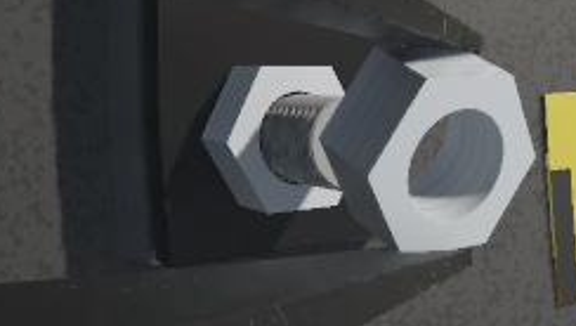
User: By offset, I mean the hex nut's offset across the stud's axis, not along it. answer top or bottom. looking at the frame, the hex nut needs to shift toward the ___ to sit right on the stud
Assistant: bottom
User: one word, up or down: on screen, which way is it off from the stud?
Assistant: up
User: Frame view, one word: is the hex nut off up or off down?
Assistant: up
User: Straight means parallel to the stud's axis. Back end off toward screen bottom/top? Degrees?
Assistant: Toward screen bottom, 18°
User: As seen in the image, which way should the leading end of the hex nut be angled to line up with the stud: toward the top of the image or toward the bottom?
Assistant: bottom
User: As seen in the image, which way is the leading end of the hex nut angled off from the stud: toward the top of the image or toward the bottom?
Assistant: top
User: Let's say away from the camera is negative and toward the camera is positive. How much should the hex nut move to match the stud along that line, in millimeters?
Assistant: -5 mm
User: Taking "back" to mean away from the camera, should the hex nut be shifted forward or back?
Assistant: back
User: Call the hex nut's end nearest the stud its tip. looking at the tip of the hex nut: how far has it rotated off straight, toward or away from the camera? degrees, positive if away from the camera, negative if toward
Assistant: -4°
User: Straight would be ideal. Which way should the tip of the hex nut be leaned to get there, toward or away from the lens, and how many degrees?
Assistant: Away from the lens, 4°
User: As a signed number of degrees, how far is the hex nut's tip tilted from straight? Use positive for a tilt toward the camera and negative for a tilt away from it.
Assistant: +4°
